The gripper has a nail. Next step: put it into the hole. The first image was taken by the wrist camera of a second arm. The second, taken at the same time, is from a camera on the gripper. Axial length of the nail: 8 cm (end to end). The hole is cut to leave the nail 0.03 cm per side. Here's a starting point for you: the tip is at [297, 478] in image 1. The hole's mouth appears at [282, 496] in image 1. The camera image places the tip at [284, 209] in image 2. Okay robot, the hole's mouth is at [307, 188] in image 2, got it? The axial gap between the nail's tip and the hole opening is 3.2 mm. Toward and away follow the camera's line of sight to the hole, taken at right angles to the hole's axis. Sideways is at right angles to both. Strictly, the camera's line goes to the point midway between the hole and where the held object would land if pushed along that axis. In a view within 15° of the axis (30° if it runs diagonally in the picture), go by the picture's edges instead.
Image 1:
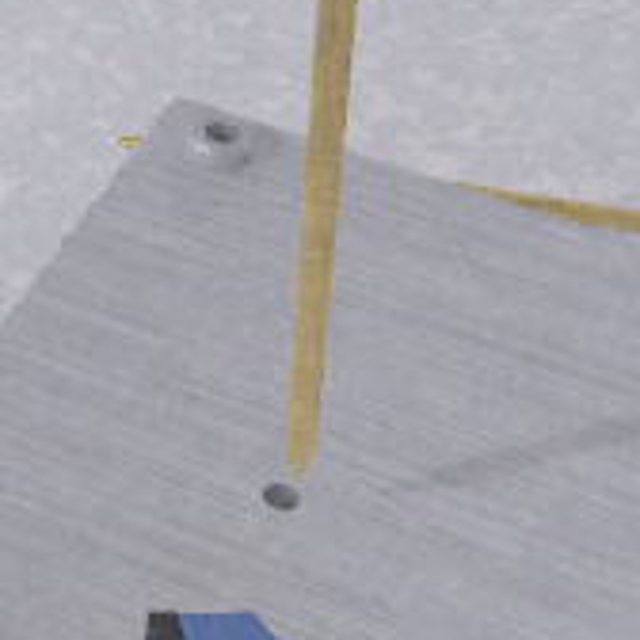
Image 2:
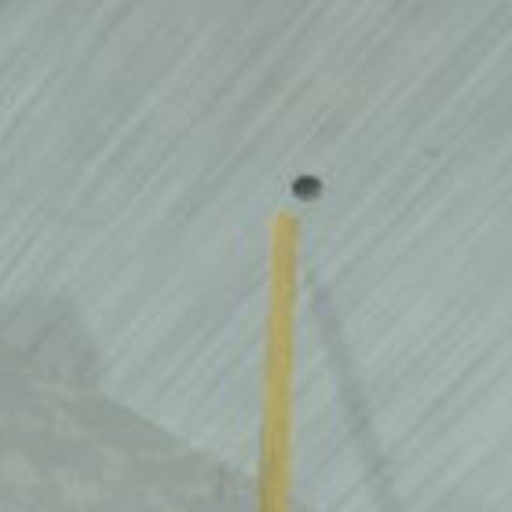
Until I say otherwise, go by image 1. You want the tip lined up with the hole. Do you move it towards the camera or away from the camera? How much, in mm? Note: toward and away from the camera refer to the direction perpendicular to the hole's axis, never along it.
away, 2 mm
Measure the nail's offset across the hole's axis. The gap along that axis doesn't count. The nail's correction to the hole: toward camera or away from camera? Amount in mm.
Away from camera, 2 mm.
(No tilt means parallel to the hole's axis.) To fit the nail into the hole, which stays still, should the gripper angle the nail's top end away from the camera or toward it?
Angle the top end 5 degrees away from the camera.
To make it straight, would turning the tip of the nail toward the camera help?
Yes
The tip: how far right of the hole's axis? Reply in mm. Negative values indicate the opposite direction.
1
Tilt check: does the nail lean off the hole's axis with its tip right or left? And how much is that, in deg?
right, 10°
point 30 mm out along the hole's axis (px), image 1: [424, 74]
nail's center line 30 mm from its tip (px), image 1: [332, 53]
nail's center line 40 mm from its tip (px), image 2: [273, 481]
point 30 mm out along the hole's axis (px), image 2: [305, 445]
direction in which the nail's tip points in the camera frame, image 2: [0.00, -0.49, 0.87]
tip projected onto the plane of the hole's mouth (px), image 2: [284, 184]
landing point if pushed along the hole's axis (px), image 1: [284, 516]
